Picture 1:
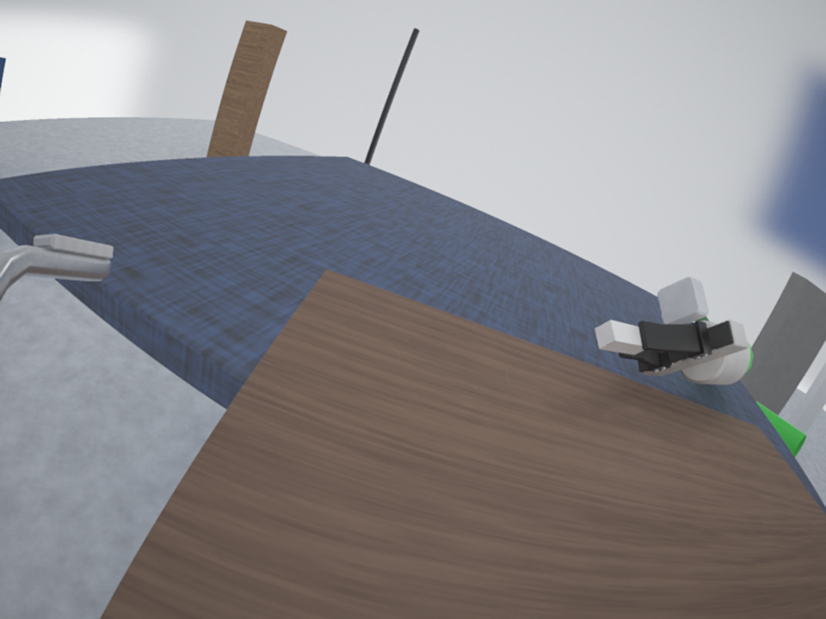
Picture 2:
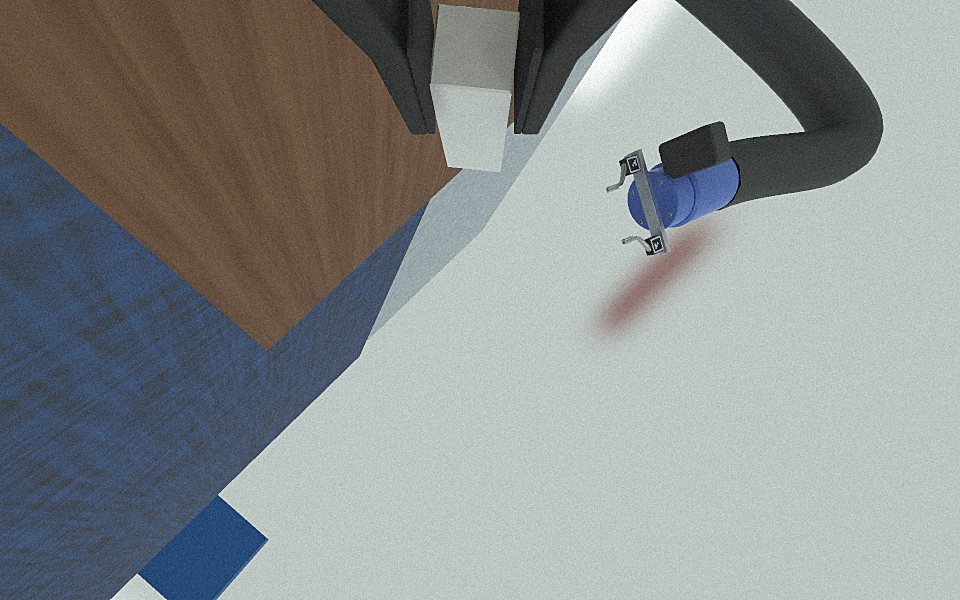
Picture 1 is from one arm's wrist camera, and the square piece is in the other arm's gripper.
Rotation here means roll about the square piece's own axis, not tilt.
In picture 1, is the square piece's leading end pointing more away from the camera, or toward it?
toward
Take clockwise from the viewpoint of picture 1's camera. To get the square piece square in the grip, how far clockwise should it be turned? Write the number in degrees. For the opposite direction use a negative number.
+6.1
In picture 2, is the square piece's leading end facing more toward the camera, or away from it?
away
